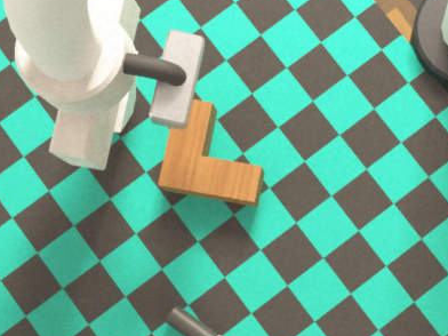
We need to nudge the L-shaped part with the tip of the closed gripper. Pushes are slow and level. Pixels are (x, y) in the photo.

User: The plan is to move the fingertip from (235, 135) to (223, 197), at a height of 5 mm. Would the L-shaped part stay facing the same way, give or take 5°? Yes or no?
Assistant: No
